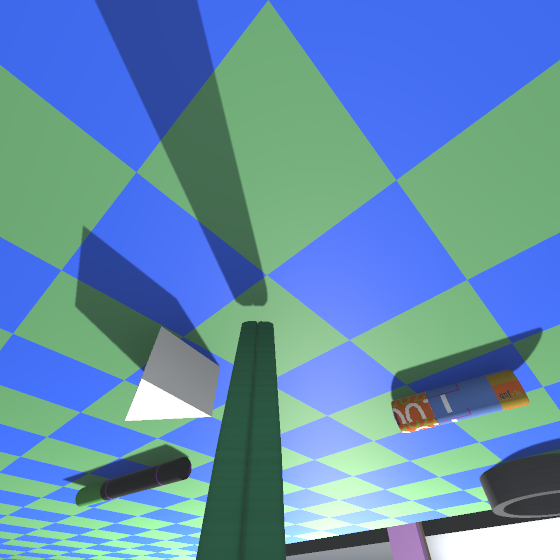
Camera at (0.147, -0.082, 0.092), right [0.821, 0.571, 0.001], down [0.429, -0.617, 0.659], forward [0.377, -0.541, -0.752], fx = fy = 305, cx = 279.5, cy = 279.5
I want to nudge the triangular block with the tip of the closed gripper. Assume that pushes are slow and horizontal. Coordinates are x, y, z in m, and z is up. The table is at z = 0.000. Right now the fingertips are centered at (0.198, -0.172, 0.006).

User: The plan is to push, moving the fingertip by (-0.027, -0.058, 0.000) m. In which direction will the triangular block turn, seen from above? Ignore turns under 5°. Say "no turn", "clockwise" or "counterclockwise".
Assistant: counterclockwise

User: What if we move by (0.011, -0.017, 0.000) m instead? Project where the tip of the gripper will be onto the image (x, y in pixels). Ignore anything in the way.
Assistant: (258, 354)
